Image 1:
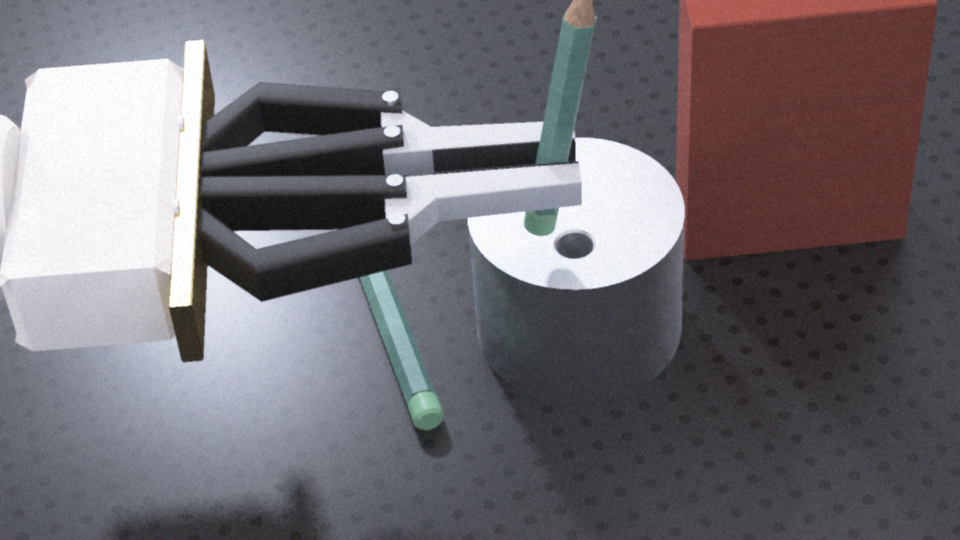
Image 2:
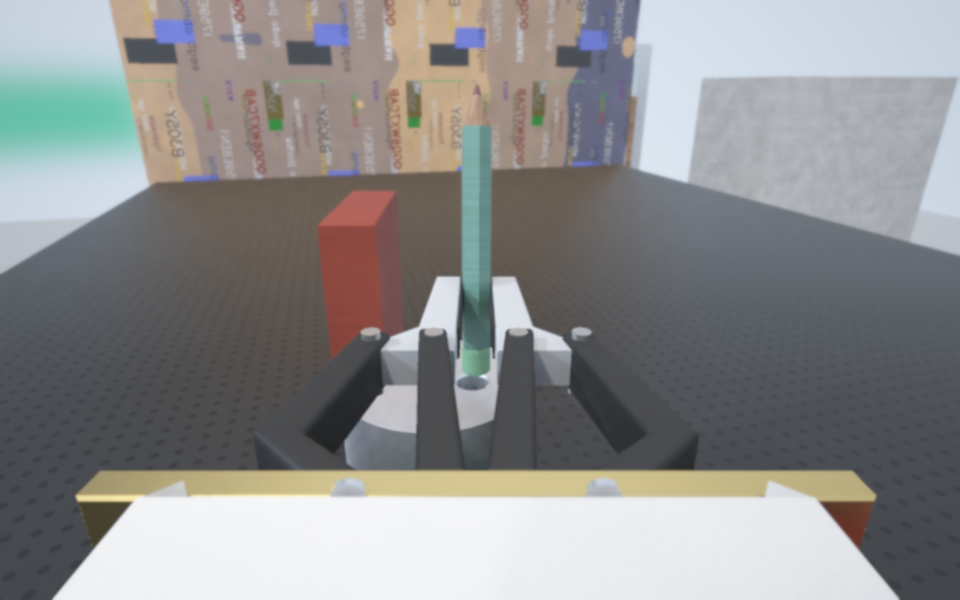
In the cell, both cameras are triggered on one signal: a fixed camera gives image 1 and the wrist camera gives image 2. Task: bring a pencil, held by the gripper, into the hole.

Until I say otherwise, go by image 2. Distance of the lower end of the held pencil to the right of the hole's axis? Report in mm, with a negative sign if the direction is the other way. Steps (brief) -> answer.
Bottom at [475, 372], hole at [472, 381]
Gap along the axis ≈ 9.2 mm
Pushed straight in, it lands at [475, 397]
Its miss has a component of 3.4 px to the right
Scale that way ≈ 2.94 px/mm
Offset = 3.4 / 2.94 = 1.2 mm
Answer: 1.2
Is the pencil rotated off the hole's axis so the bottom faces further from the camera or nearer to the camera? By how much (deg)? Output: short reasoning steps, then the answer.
If it were straight, the pencil would be seen about 61° from end-on
It's seen about 71° from end-on
Its tail end leans 71 - 61 = 10° further from the camera, so its bottom points nearer to the camera
Answer: Nearer, 10°
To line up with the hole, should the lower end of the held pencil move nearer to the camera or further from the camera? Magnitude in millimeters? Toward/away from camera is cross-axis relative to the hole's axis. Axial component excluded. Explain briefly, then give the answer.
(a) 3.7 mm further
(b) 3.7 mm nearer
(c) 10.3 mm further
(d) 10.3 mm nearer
Image 2: bottom at [475, 372], hole at [472, 381]
Image 1: bottom at [538, 227], hole at [574, 243]
Let g be the gap along the axis, d the offset away from image 2's camera, and s the offset to the right in image 2
s ≈ 1.1 mm
In image 2 it looks 2.8 mm out along the axis: 0.87 g + 0.5 d = 2.8
In image 1 it looks -10.2 mm across the axis (right is positive): 1.0 d + 0.08 s = -10.2
Solving: g = 9.1 mm, d = -10.3 mm
Answer: c
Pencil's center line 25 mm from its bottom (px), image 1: [551, 163]
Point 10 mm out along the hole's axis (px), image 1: [574, 219]
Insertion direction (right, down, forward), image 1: [0.06, 0.69, 0.72]
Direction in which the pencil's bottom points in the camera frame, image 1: [-0.12, 0.70, 0.71]
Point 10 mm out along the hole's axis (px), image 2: [472, 355]
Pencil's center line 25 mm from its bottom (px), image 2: [476, 297]
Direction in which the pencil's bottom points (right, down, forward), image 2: [0.00, 0.98, 0.20]
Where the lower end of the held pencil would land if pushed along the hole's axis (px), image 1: [540, 249]
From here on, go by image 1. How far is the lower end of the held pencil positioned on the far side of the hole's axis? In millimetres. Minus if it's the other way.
-1.9
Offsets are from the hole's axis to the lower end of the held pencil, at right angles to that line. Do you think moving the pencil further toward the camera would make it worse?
Yes
